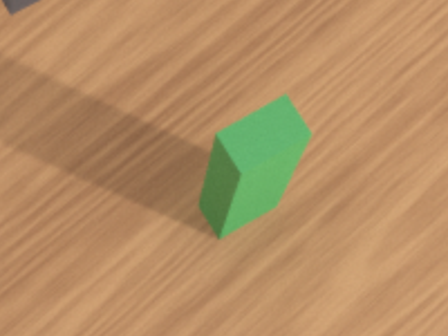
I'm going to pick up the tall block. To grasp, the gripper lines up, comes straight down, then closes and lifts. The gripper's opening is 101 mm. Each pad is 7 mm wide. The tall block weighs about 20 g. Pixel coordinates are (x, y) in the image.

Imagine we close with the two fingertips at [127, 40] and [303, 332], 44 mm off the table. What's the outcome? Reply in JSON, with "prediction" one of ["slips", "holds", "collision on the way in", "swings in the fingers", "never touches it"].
{"prediction": "holds"}
